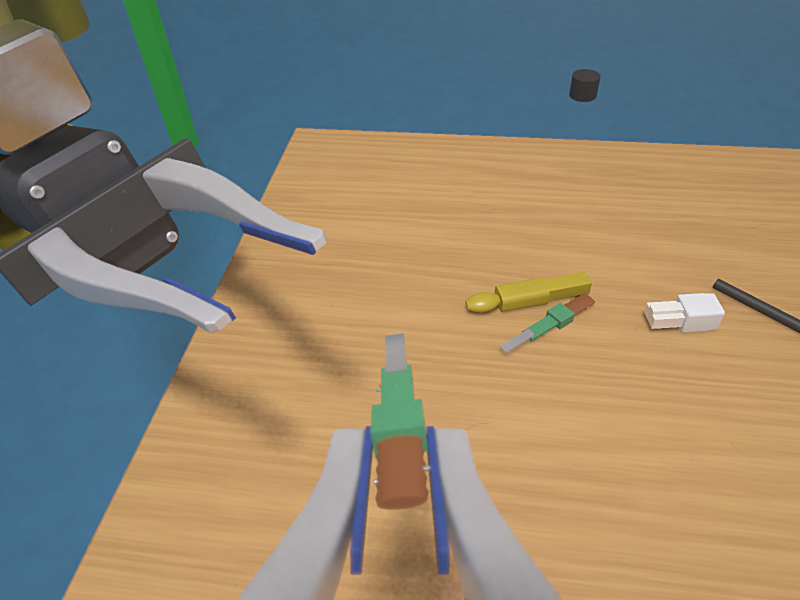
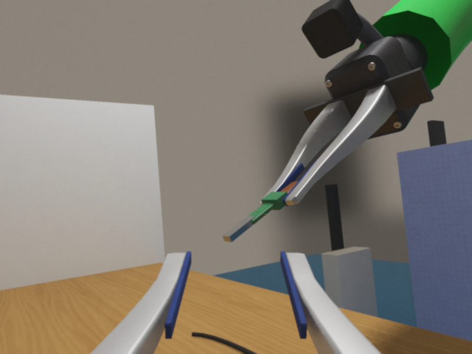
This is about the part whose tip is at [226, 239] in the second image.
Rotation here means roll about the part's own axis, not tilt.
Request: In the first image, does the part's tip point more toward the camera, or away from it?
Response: away
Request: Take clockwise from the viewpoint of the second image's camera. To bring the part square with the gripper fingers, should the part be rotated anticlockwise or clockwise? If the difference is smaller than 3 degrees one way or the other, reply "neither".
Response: anticlockwise
